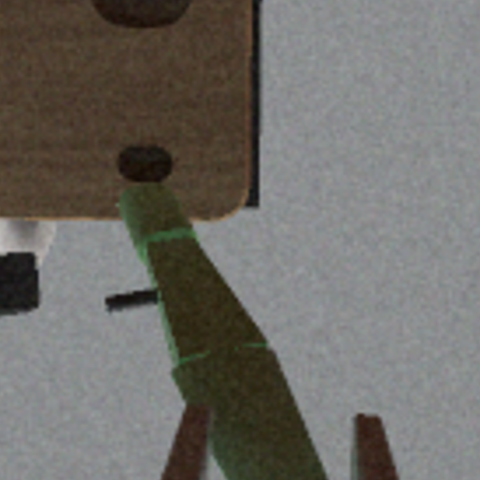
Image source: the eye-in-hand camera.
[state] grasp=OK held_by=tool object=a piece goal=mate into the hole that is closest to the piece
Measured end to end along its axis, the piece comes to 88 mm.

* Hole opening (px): (144, 163)
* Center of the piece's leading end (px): (146, 199)
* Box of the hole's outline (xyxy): [116, 145, 172, 182]
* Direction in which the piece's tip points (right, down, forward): [-0.28, -0.44, 0.86]
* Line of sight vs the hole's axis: 20°
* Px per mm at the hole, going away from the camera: 4.2
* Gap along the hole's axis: 21.5 mm
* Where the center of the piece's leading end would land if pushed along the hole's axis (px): (155, 164)
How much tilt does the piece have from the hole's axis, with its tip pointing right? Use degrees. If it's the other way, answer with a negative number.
-22
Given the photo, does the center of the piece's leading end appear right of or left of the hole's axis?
Right
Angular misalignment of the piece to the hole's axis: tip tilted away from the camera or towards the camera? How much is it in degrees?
Towards, 6°
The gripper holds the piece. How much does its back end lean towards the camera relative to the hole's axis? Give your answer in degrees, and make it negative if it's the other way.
-6
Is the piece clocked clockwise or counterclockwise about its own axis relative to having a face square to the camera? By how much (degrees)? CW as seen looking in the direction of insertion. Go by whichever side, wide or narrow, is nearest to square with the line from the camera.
Clockwise, 21°
